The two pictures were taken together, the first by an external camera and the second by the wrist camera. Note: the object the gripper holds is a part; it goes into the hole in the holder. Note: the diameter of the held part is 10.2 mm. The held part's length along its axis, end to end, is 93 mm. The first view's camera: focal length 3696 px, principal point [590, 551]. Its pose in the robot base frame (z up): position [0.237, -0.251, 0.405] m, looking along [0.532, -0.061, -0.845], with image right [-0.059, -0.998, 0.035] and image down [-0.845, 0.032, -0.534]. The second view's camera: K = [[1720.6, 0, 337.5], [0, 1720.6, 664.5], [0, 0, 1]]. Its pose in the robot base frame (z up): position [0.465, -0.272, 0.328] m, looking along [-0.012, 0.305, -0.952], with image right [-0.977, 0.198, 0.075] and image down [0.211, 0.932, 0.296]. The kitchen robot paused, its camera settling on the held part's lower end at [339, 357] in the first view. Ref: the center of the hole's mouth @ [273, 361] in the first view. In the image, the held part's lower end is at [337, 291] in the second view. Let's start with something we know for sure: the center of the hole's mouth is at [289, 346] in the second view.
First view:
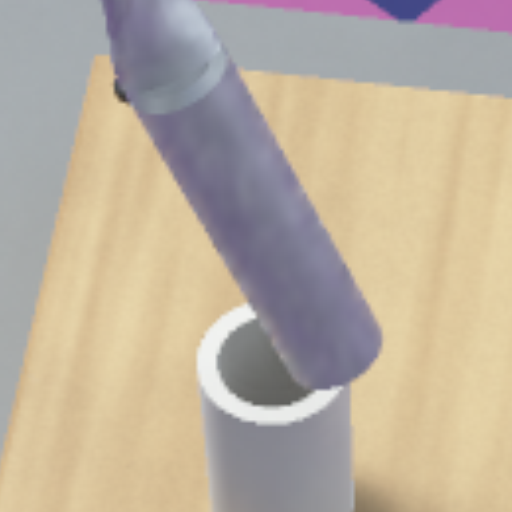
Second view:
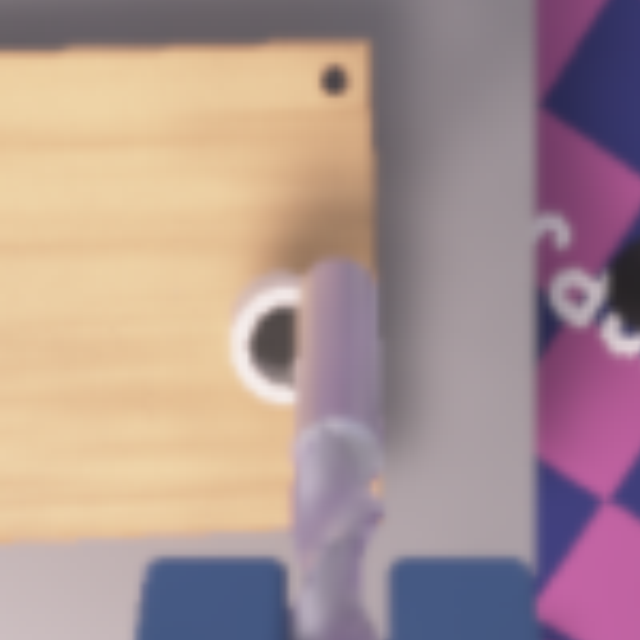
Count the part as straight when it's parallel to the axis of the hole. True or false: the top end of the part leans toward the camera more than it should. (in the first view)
False
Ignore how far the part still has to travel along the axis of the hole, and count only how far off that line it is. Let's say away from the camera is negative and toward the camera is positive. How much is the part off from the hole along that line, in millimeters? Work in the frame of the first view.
+7.5 mm
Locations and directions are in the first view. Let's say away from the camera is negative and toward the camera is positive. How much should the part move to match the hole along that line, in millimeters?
-7.5 mm
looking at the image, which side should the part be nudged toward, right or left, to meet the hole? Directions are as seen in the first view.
left
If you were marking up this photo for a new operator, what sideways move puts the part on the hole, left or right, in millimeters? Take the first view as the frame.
Left, 6.7 mm
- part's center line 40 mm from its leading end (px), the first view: [179, 78]
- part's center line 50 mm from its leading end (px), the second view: [337, 505]
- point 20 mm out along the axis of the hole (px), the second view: [297, 365]
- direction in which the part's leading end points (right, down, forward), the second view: [0.00, -0.63, 0.78]
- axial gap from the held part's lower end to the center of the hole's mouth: 10.7 mm
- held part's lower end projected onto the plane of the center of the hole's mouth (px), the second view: [332, 284]
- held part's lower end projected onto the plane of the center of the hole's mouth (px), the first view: [341, 417]
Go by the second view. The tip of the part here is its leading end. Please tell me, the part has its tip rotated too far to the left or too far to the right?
Too far to the right.
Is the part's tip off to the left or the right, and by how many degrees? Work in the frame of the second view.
The right, 4°
